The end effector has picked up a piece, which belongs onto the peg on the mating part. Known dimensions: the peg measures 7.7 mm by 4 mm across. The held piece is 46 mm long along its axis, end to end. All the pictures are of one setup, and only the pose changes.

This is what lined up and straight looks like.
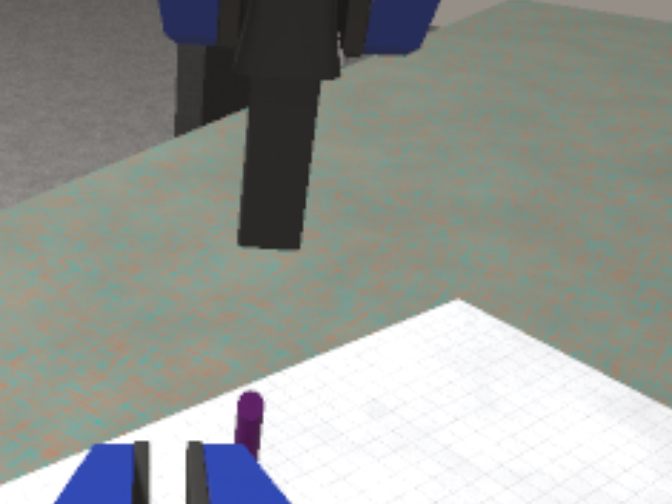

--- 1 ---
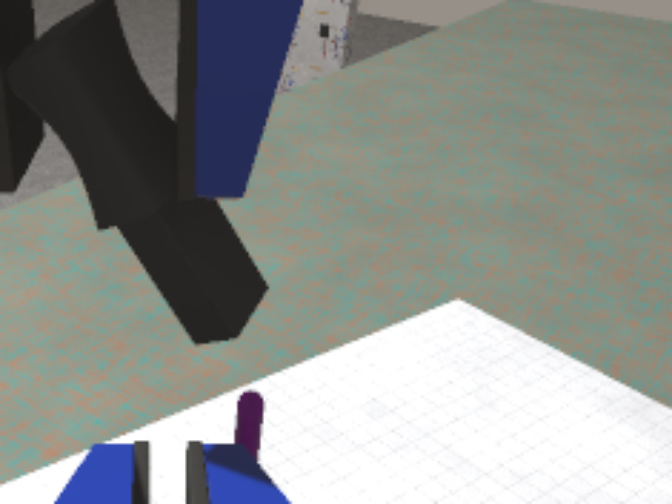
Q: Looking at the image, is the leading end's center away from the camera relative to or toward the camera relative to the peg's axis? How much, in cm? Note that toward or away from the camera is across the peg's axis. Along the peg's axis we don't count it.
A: 0.24 cm away
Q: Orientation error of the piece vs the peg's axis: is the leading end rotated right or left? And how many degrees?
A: 33° right
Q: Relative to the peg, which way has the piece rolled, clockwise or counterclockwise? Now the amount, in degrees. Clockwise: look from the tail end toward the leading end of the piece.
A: 24° clockwise

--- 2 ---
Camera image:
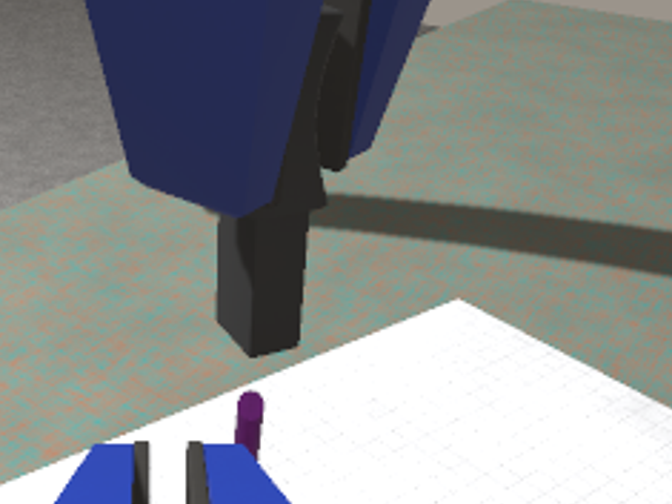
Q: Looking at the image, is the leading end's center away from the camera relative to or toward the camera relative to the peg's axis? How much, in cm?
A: 0.34 cm away
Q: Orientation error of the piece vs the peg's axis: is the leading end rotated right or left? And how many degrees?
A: 3° right
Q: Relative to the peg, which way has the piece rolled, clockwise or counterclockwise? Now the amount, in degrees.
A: 29° counterclockwise
